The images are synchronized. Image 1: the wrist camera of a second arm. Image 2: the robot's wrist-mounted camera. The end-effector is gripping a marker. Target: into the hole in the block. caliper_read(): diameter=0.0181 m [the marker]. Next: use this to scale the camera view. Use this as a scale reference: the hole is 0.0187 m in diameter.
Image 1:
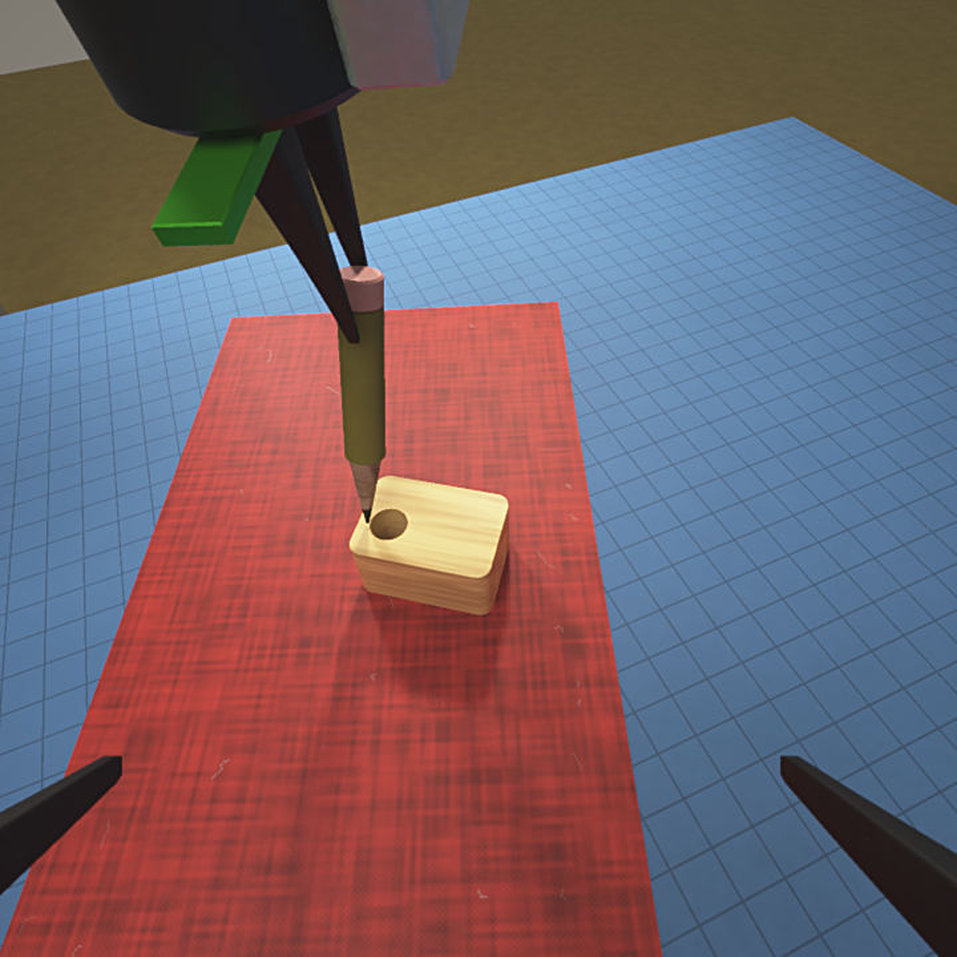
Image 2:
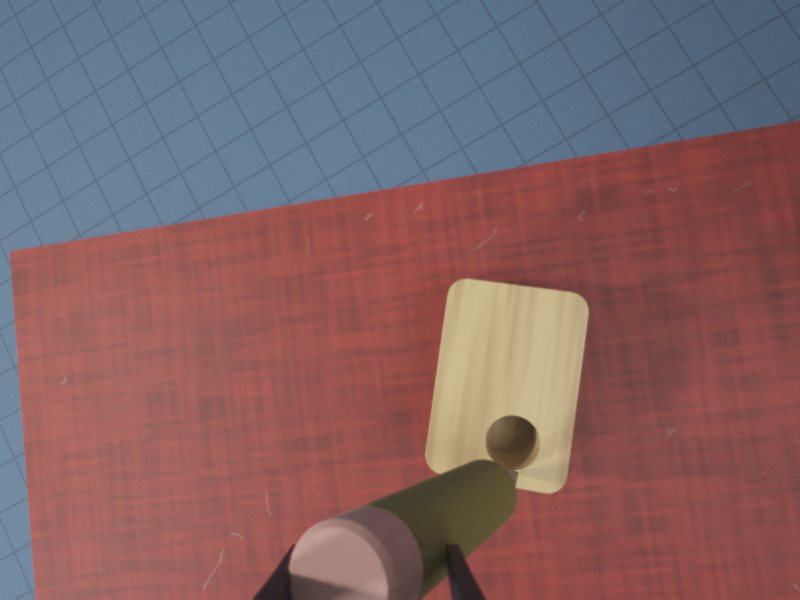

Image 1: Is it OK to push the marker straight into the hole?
Not yet. Tilt the marker's rear end 11° to the left and 11° toward the viewer, pivoting on its leading end. Move the marker 9.5 mm to the right and 3.5 mm toward the viewer. Then slide it straight in.
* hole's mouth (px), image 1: [388, 524]
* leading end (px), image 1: [367, 522]
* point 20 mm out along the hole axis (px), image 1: [382, 499]
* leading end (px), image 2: [515, 473]
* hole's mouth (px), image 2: [512, 442]
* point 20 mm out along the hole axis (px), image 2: [515, 455]
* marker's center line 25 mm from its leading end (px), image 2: [497, 484]
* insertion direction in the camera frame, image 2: [0.15, 0.05, 0.99]
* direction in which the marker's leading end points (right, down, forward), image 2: [0.40, 0.14, 0.91]
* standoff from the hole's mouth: 1.6 mm
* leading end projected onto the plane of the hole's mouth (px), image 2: [515, 472]
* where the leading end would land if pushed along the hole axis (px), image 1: [368, 524]

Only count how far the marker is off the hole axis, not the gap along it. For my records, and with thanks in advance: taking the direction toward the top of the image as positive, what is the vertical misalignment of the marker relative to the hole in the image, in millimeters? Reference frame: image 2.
-10.1 mm

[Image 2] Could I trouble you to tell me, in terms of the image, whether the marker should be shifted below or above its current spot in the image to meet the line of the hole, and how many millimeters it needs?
Above, 10.1 mm

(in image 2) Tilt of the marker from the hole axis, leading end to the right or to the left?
right

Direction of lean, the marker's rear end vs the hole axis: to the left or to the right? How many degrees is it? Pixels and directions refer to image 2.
15° left
